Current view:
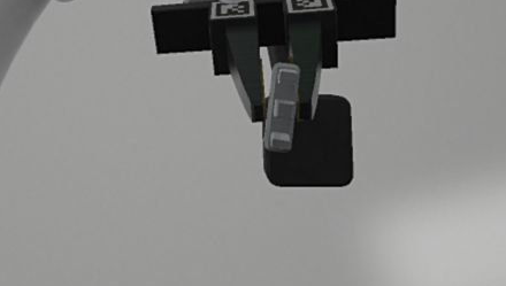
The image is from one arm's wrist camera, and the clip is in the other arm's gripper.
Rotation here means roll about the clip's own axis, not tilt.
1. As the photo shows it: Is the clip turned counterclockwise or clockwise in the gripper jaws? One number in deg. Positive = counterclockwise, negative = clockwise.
-10.9
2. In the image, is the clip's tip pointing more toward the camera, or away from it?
Toward
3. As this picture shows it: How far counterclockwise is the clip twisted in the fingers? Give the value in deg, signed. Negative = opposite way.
-10.9
